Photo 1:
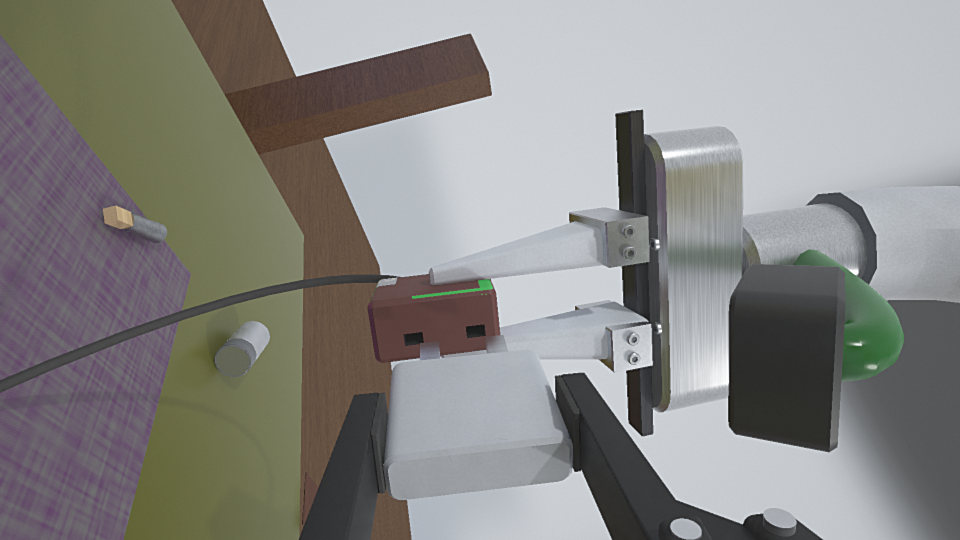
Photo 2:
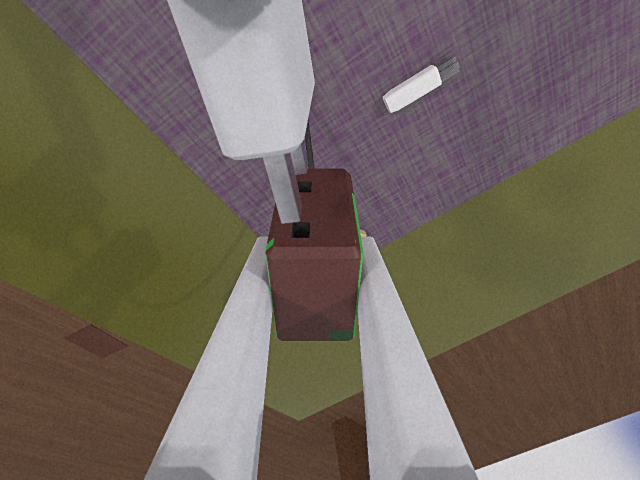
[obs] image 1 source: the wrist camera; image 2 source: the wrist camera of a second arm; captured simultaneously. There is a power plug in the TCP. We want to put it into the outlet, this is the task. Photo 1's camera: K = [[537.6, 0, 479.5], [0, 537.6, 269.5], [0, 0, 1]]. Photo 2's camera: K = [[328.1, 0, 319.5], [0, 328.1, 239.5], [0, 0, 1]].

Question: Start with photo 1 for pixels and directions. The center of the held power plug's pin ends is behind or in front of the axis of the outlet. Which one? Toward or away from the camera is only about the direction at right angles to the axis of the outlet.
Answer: behind
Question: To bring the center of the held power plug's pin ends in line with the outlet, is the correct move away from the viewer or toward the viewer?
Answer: toward
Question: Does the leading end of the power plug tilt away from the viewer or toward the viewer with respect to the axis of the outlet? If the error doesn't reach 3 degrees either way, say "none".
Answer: toward
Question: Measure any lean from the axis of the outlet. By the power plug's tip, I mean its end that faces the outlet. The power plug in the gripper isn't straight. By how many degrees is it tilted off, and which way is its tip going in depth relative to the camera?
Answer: 9°, tip toward the camera
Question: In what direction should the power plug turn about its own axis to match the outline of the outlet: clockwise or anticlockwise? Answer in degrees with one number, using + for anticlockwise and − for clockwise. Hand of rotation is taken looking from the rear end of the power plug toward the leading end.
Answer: +2
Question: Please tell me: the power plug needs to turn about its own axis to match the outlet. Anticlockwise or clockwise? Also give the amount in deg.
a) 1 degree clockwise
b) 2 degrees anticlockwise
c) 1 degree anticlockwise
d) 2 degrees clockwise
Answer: b
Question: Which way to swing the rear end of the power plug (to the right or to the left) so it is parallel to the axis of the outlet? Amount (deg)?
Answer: left, 1 degree
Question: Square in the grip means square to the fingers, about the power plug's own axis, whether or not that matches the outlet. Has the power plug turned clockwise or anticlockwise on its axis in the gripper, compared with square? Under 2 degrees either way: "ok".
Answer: ok
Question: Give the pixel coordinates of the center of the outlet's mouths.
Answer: [444, 335]
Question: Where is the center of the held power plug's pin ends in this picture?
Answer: [462, 343]
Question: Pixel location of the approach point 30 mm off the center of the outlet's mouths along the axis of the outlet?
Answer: [446, 369]
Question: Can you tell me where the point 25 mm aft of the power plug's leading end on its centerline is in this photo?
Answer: [468, 385]
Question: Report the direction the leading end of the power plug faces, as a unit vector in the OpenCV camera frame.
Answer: [-0.10, -0.37, 0.92]
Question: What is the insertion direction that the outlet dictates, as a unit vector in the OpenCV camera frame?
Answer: [-0.08, -0.22, 0.97]
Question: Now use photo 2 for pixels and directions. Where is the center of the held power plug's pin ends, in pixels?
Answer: [297, 190]
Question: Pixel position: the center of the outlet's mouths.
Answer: [302, 206]
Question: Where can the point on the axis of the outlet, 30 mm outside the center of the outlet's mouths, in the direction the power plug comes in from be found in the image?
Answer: [298, 88]
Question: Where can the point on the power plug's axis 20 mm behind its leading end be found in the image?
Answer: [277, 107]
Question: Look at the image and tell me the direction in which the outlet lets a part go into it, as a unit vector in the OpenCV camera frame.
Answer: [0.00, 0.79, 0.61]
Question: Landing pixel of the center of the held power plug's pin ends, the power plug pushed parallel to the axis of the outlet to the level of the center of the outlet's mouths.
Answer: [298, 217]
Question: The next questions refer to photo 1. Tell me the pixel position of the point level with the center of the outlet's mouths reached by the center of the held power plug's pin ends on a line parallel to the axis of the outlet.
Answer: [461, 335]
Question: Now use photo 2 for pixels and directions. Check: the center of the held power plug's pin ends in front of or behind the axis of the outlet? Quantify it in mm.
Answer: in front, 5.6 mm
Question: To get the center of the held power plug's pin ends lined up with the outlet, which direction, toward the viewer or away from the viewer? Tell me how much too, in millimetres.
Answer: away, 5.6 mm
